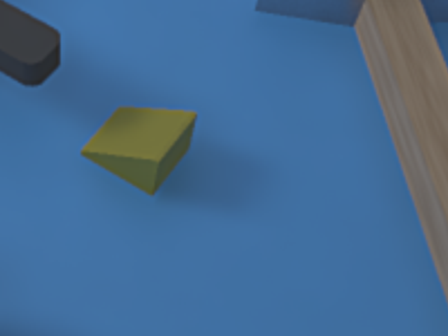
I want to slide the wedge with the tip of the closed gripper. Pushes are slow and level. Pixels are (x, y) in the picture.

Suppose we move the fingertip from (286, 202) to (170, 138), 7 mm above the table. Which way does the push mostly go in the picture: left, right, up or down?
left

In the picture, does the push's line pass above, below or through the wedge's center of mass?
Above it

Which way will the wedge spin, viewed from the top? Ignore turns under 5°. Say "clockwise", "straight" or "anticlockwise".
anticlockwise
